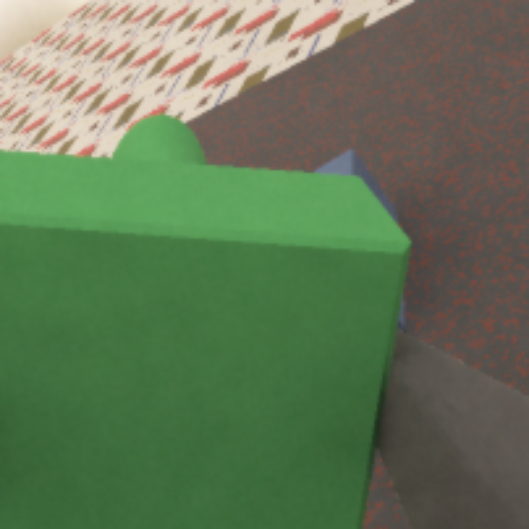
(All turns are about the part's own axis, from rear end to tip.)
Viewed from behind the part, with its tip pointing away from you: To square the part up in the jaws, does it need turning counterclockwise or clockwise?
counterclockwise
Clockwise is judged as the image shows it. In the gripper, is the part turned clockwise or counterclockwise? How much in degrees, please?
clockwise, 7°
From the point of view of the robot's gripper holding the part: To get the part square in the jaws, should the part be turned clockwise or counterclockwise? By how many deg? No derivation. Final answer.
counterclockwise, 7°
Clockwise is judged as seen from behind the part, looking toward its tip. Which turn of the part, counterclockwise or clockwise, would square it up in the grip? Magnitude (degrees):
counterclockwise, 7°
